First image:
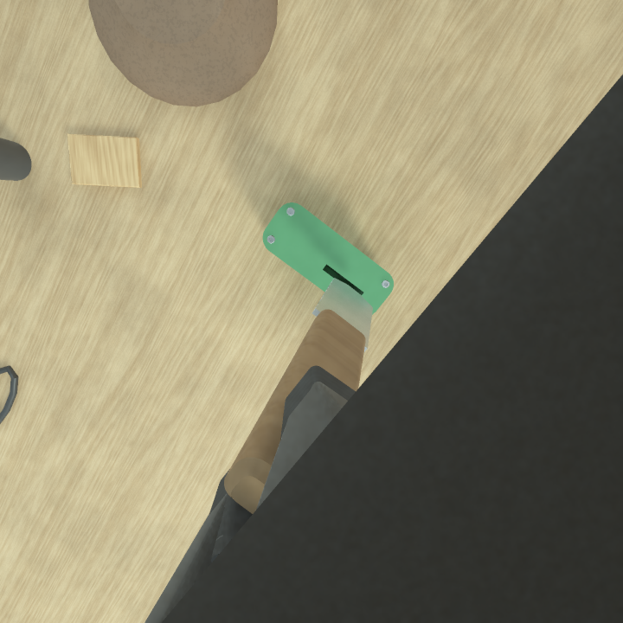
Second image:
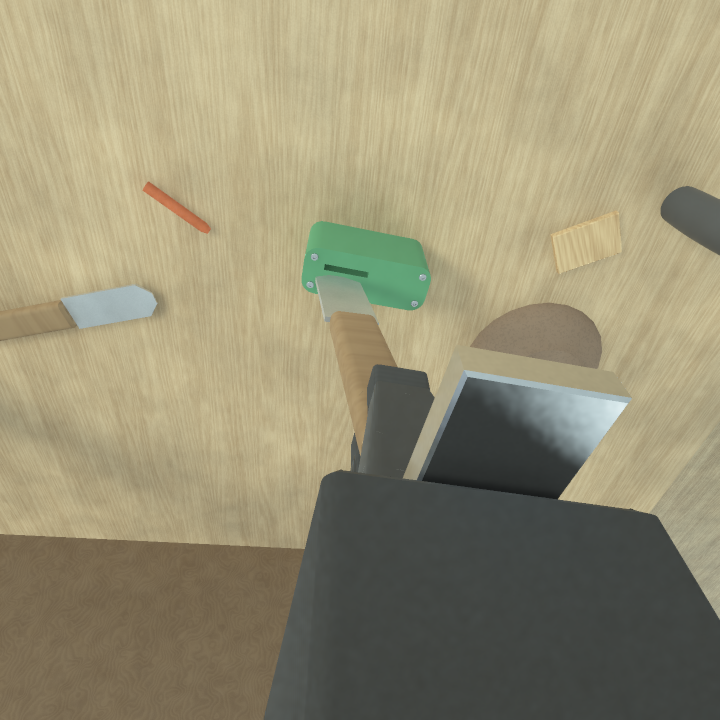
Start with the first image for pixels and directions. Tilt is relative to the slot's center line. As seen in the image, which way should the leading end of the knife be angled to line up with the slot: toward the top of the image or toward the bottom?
bottom
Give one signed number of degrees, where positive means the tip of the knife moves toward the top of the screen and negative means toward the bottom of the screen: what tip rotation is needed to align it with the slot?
-3
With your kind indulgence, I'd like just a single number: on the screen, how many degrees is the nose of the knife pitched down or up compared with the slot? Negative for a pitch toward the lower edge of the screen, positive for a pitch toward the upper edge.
+3°
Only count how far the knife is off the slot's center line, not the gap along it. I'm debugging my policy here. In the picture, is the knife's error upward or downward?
Downward
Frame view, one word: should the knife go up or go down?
up
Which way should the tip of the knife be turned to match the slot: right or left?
Left
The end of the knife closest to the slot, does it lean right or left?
It leans right.
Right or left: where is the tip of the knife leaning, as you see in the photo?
right
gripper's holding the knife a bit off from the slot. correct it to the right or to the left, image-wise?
to the left
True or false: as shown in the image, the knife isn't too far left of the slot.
True
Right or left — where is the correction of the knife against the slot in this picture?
Left
